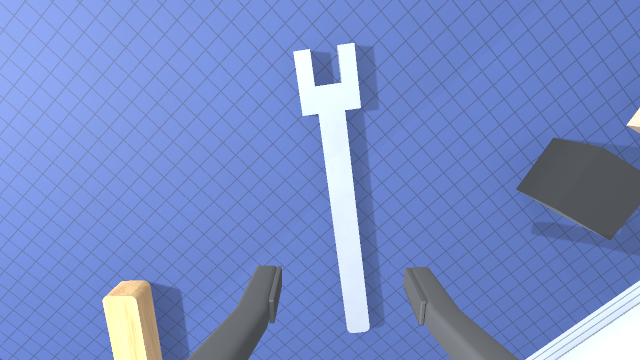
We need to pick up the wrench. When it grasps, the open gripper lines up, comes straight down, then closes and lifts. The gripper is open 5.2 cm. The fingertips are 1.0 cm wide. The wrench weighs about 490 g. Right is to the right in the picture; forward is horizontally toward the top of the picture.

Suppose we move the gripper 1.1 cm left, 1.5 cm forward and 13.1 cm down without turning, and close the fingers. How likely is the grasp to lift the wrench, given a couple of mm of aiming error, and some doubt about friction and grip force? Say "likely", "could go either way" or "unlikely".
could go either way
